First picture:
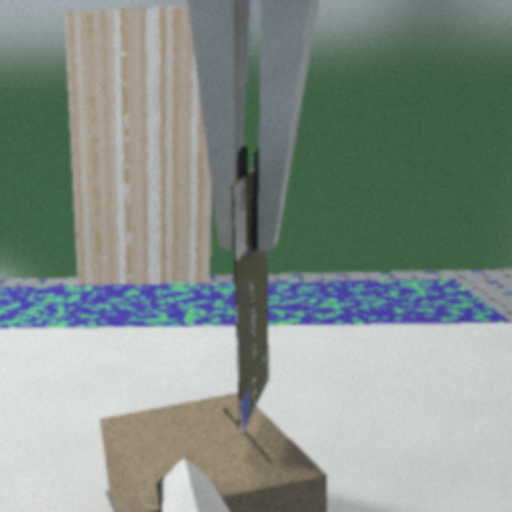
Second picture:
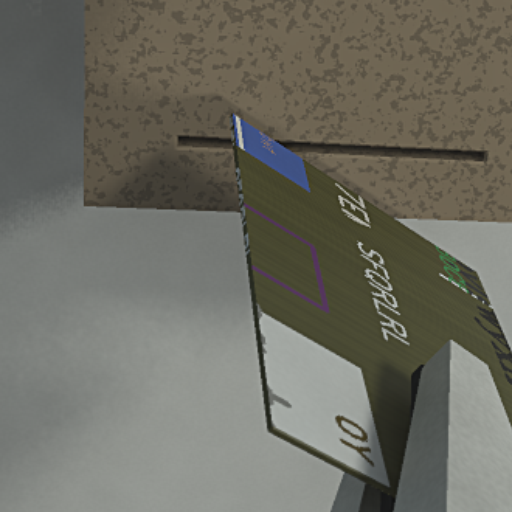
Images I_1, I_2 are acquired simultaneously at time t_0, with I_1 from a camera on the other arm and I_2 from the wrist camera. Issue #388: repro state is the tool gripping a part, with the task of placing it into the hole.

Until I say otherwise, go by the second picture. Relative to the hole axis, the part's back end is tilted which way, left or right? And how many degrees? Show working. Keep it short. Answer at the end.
Leading end at (359, 198)
50 mm back along its center line: (408, 357)
If it were straight, that would be at (407, 354)
The difference has a component of 0.1 px right
At about 7.2 px/mm, that's 0.1 / 7.2 = 0.0 mm
Its back end leans asin(0.0 / 50) = 0° that way
Answer: 0°
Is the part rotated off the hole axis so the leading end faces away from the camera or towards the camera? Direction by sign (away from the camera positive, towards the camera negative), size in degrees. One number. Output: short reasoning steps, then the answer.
Leading end at (359, 198)
50 mm back along its center line: (408, 357)
If it were straight, that would be at (407, 354)
The difference has a component of 2.7 px away from the camera
At about 5.94 px/mm, that's 2.7 / 5.94 = 0.5 mm
Its back end leans asin(0.5 / 50) = 1° that way, so its leading end points towards the camera
Answer: -1
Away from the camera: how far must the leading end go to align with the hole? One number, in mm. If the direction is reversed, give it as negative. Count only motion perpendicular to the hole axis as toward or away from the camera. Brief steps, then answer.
The second picture: leading end at (359, 198), hole at (335, 150)
The first picture: leading end at (255, 406), hole at (247, 433)
Let g be the gap along the axis, d the offset away from the second picture's camera, and s the offset to the right in the second picture
s ≈ 1.7 mm
In the second picture it looks 9.1 mm out along the axis: 0.41 g + 0.91 d - 0.01 s = 9.1
In the first picture it looks 10.6 mm out along the axis: 0.9 g + 0.28 d + 0.32 s = 10.6
Solving: g = 9.4 mm, d = 5.8 mm
Answer: -5.8
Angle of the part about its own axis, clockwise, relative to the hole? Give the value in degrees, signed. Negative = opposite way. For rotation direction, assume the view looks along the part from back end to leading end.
32
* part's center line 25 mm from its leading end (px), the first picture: (253, 344)
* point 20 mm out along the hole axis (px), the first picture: (245, 386)
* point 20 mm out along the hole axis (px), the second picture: (349, 199)
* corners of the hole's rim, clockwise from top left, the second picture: (180, 137), (482, 153), (481, 162), (180, 147)
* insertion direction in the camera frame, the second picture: [-0.18, -0.48, 0.86]
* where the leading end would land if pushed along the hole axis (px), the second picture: (352, 175)
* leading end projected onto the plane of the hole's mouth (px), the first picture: (256, 428)
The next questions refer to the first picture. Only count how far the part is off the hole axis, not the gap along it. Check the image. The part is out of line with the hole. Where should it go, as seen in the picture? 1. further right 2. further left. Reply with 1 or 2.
2
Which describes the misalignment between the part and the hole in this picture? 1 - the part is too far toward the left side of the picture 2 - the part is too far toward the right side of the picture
2
